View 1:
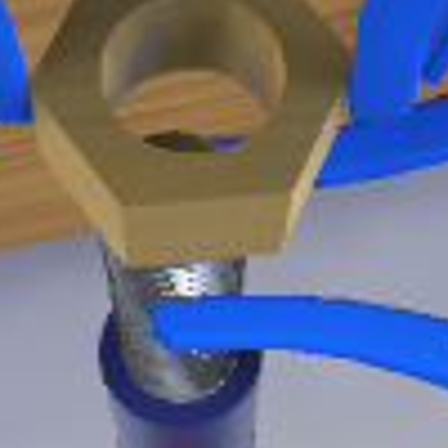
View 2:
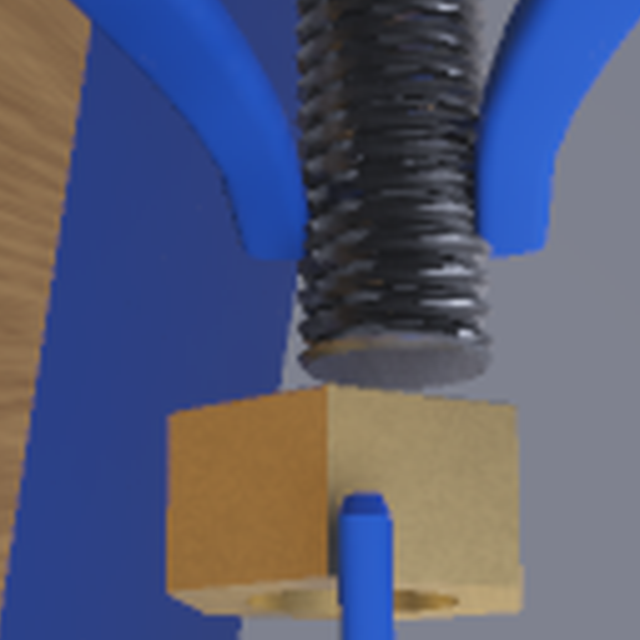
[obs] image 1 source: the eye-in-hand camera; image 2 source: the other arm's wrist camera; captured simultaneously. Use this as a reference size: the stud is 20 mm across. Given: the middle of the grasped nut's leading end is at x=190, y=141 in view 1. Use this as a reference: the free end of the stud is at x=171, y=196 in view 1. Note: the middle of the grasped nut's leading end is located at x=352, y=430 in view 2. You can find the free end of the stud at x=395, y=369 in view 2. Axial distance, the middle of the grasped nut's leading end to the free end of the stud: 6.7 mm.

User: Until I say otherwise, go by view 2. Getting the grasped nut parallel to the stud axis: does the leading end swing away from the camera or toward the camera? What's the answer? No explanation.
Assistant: Toward

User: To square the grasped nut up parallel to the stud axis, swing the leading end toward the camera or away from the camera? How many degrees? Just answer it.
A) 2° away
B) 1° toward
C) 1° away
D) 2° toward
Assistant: D

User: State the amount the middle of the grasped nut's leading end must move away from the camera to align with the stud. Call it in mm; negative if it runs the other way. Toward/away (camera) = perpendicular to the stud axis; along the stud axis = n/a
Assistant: 2.5

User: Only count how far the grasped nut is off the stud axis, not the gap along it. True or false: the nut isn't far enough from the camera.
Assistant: True

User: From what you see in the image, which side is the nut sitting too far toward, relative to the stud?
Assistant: The left

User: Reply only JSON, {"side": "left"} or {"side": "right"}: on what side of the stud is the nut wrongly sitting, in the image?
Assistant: {"side": "left"}
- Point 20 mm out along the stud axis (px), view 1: x=166, y=122
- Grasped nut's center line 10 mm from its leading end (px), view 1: x=191, y=101
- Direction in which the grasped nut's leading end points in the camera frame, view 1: [-0.01, 0.35, 0.94]
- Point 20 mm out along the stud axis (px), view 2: x=398, y=567
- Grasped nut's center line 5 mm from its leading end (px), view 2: x=352, y=480
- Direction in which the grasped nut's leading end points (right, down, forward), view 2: [0.00, -0.98, 0.18]
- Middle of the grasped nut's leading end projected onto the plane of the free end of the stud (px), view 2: x=352, y=364
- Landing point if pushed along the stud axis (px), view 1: x=190, y=165

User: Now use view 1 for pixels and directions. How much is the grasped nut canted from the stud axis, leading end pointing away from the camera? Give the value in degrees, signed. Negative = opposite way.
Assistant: -1
